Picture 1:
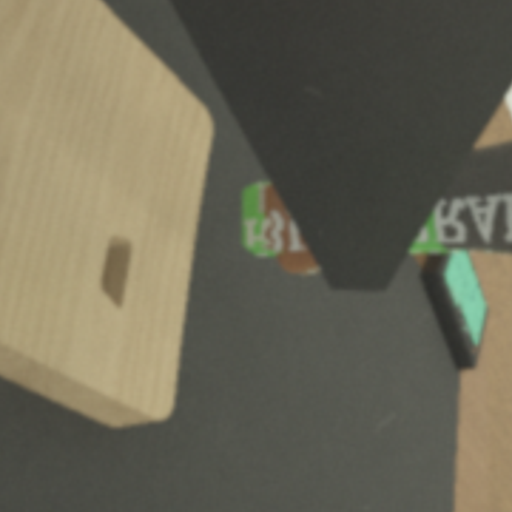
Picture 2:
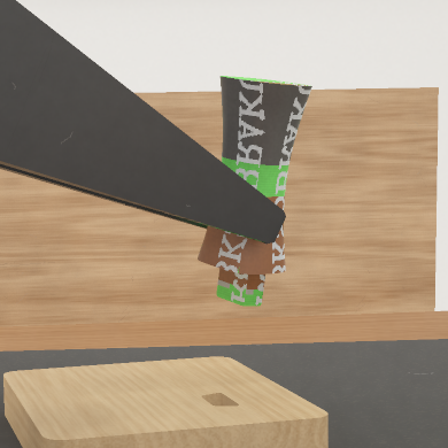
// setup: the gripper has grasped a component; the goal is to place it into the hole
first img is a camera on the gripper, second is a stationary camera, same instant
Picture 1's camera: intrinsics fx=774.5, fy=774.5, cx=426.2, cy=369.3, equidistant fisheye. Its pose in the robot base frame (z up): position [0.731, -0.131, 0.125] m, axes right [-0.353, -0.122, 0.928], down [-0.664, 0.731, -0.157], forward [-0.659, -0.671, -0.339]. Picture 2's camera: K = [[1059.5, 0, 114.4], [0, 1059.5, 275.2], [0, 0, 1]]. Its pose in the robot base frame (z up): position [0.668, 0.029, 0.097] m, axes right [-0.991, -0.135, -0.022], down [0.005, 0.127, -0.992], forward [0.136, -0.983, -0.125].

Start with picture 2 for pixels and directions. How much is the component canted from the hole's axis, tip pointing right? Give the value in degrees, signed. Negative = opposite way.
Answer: -8
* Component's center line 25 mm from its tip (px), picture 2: [249, 201]
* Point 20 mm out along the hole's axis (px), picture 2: [217, 318]
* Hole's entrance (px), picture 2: [218, 399]
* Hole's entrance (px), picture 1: [116, 267]
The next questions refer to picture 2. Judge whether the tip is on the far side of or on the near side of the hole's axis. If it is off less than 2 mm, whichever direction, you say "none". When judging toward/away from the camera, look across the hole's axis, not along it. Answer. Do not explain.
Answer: Far side
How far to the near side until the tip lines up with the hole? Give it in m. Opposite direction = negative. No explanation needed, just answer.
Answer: +0.0099
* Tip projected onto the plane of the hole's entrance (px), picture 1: [149, 249]
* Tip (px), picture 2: [236, 300]
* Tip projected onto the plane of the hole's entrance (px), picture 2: [237, 390]
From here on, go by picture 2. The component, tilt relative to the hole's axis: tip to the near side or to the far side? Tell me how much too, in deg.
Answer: 5 deg to the far side
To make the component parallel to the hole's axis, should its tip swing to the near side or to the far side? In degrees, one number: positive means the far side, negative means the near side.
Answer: -5
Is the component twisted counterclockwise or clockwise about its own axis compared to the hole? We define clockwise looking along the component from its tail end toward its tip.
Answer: Counterclockwise
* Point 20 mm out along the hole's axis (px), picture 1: [205, 240]
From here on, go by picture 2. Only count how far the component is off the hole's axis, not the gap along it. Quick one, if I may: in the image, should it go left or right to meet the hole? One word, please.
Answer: left
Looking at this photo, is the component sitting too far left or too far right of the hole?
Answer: It's sitting too far right.
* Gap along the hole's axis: 0.0229 m
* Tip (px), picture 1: [250, 218]
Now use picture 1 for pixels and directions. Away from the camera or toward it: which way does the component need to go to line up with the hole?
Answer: toward
